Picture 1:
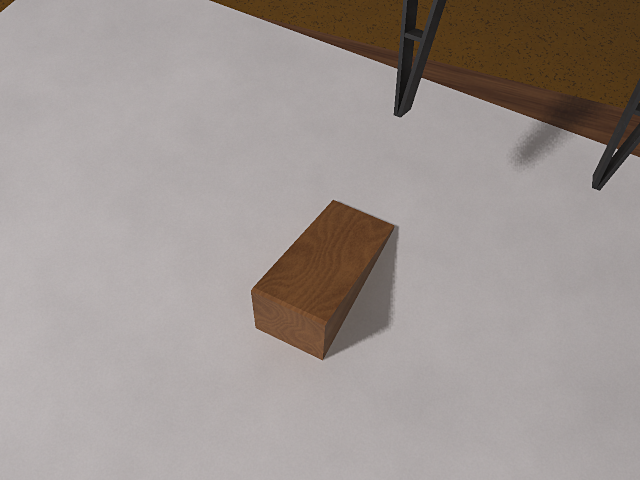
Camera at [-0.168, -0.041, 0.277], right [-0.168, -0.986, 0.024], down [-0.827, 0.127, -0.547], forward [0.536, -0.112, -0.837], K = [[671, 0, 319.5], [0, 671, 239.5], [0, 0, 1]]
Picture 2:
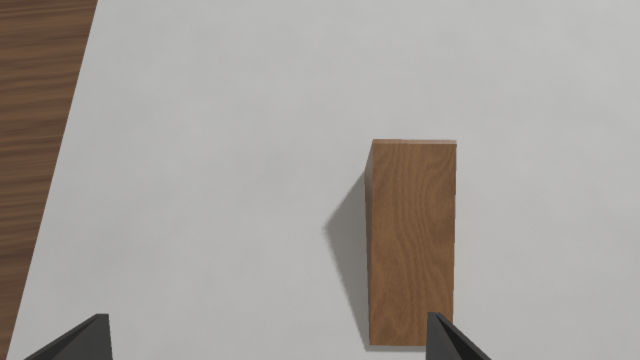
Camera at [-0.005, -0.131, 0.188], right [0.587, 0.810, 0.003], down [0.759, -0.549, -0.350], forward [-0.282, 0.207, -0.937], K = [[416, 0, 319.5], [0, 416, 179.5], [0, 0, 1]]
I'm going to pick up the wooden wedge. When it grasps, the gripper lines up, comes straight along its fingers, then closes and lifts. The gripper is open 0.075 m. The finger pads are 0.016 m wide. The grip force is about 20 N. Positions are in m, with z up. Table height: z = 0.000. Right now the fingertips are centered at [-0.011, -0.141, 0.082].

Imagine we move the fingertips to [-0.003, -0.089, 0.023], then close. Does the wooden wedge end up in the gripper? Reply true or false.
false

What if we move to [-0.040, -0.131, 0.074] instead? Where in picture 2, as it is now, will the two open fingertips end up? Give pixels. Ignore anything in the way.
[113, 230] and [380, 229]

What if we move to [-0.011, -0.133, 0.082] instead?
[142, 323] and [451, 322]

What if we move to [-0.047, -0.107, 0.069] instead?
[181, 170] and [424, 170]
